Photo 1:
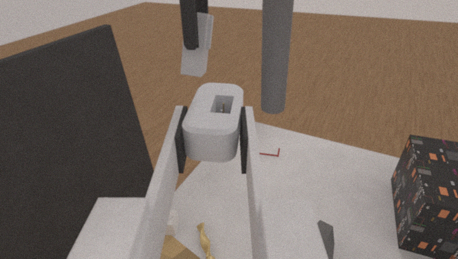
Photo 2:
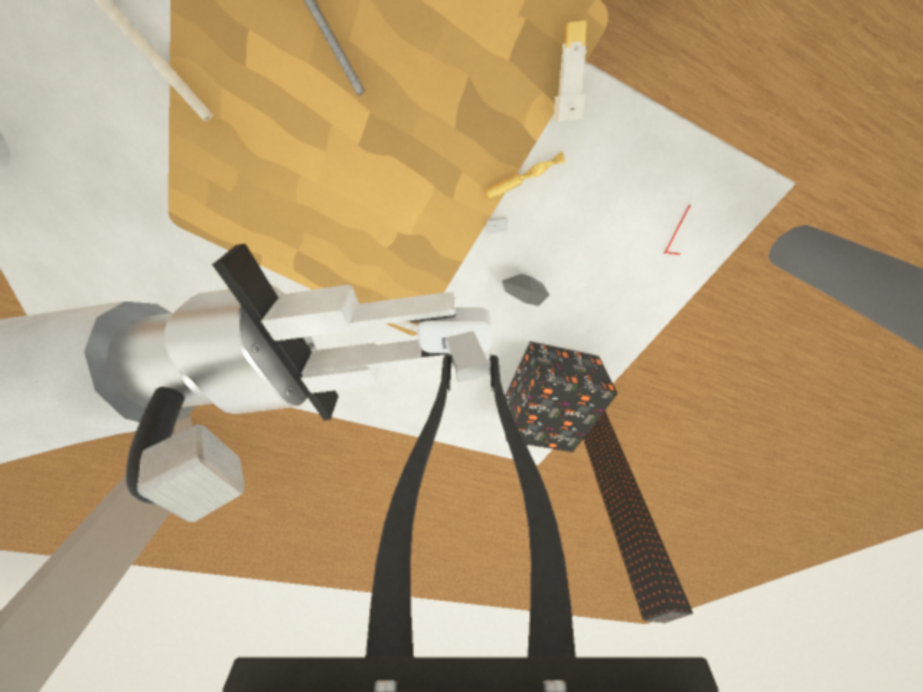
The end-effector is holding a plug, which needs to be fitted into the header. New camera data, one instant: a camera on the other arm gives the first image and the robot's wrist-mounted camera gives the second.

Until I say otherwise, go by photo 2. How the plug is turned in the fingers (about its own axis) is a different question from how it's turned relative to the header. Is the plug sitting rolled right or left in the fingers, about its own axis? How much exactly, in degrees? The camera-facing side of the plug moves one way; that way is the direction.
Left, 2 deg
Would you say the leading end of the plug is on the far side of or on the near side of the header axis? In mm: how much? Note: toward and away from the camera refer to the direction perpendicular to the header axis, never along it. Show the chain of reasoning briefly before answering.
Photo 2: tip at (460,339), header at (454,343)
Photo 1: tip at (194,73), header at (222,103)
Let g be the gap along the axis, d the offset away from photo 2's camera, and s the offset to the right in photo 2
s ≈ 2.9 mm
In photo 2 it looks -2.4 mm out along the axis: 0.64 g + 0.77 d - 0.01 s = -2.4
In photo 1 it looks 13.3 mm out along the axis: 0.86 g - 0.11 d + 0.5 s = 13.3
Solving: g = 12.1 mm, d = -13.1 mm
Answer: Near side, 13.1 mm
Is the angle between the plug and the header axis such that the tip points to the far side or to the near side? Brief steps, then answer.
Tip at (460,339)
20 mm back along its center line: (471,366)
If it were straight, that would be at (459,365)
The difference has a component of 2.1 px to the far side
At about 1.51 px/mm, that's 2.1 / 1.51 = 1.4 mm
Its rear end leans asin(1.4 / 20) = 4° that way, so its tip points to the near side
Answer: Near side
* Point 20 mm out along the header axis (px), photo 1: (222,60)
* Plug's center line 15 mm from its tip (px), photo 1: (197,37)
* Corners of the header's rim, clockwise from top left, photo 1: (215,94), (234,96), (230,113), (209,112)
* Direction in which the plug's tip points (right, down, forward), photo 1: [-0.13, 0.93, 0.34]
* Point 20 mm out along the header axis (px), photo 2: (453,367)
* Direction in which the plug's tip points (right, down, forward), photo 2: [-0.30, -0.70, 0.65]
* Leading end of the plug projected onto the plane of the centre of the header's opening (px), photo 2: (460,325)
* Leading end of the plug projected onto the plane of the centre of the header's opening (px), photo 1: (196,97)
